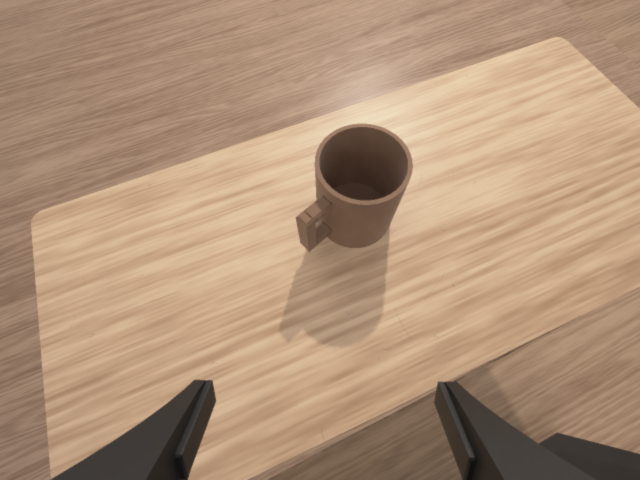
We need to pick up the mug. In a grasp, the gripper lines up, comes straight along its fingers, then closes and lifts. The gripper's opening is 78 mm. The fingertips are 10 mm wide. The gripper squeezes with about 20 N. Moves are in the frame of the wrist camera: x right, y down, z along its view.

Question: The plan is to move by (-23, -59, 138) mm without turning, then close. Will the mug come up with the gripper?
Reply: No.

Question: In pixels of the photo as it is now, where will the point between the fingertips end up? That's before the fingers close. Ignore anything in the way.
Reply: (292, 232)

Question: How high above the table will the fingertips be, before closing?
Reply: 55 mm

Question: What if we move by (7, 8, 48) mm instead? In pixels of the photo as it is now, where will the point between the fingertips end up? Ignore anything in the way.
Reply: (336, 361)

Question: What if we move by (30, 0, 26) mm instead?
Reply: (391, 362)

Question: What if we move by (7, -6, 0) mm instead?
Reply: (343, 374)
